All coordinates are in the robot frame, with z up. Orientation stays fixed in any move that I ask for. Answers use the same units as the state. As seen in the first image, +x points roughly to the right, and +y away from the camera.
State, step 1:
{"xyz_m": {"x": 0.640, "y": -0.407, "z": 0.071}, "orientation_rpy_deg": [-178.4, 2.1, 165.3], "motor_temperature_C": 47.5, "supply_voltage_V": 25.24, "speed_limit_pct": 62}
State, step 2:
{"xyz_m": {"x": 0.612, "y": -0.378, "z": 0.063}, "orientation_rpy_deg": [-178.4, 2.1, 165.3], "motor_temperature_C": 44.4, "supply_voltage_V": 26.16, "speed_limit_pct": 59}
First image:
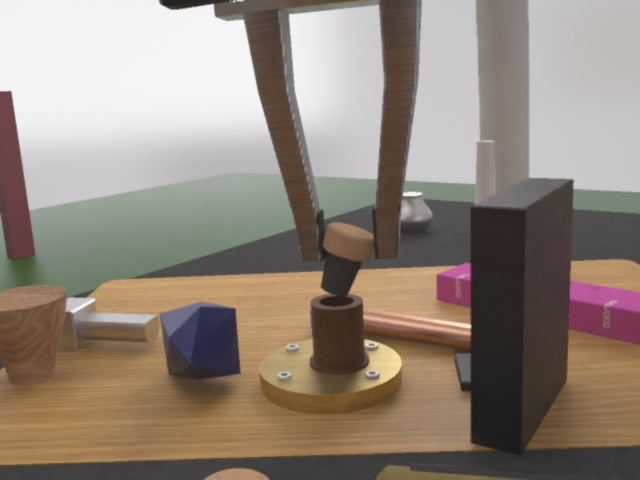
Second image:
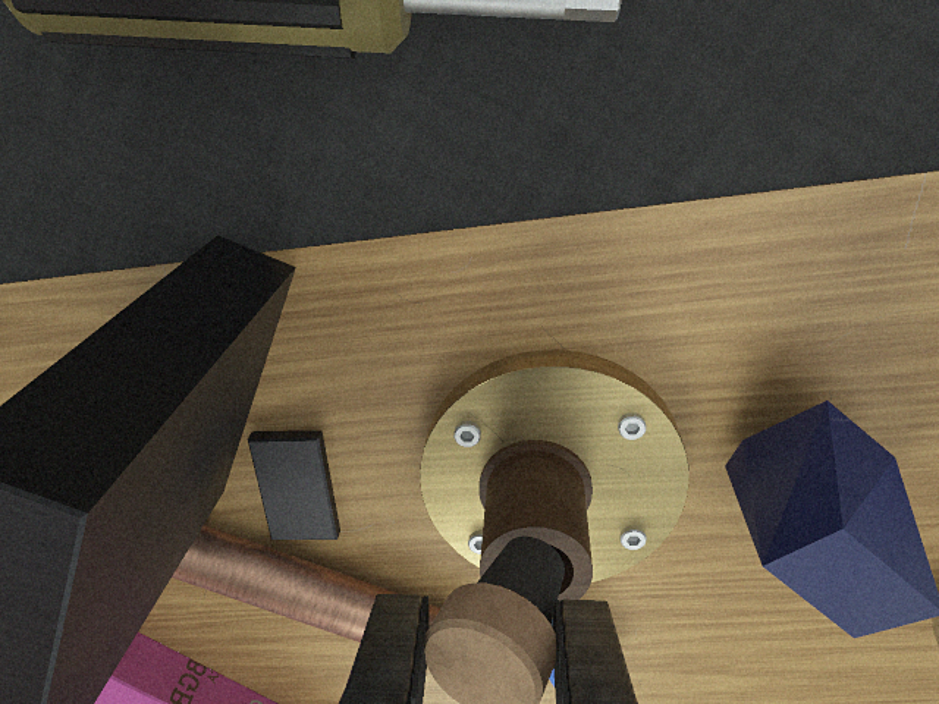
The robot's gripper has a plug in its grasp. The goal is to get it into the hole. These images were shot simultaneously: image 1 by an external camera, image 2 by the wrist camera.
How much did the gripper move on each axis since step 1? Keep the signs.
{"x": -0.028, "y": 0.029, "z": -0.008}
